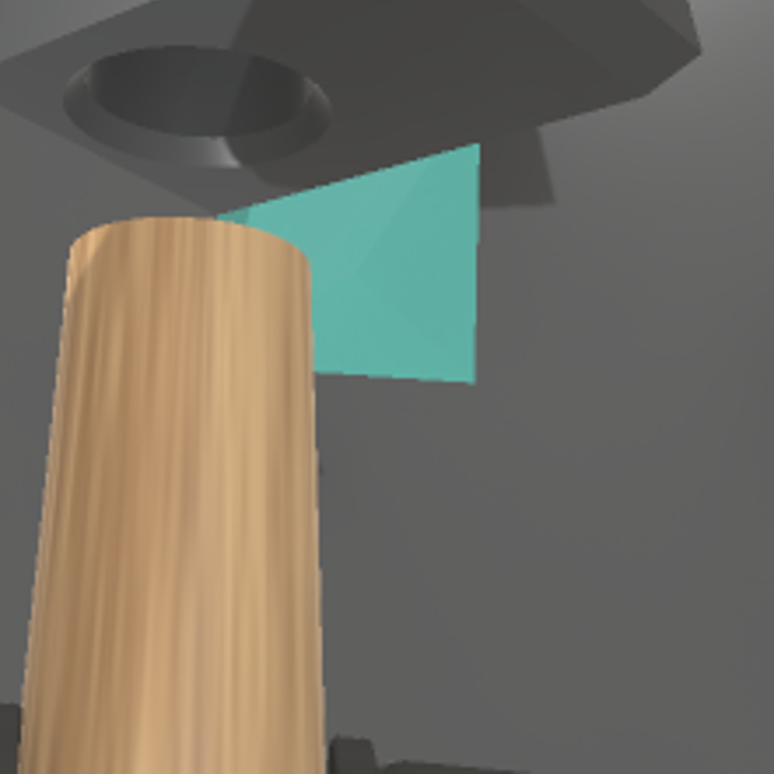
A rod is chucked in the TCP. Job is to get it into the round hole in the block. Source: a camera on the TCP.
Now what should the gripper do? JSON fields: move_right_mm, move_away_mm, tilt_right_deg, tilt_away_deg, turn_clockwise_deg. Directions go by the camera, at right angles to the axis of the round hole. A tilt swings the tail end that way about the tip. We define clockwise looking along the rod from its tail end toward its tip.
{"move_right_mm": 0.0, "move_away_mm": 0.1, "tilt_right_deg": 0, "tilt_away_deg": 0, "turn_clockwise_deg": 0}
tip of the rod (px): [189, 264]
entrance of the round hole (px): [196, 110]
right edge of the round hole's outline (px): [309, 117]
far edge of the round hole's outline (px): [194, 157]
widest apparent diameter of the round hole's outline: 226 px
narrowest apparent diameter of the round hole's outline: 100 px
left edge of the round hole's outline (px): [84, 103]
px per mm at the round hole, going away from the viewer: 8.6
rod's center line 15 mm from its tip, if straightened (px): [171, 709]
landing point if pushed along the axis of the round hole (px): [195, 110]
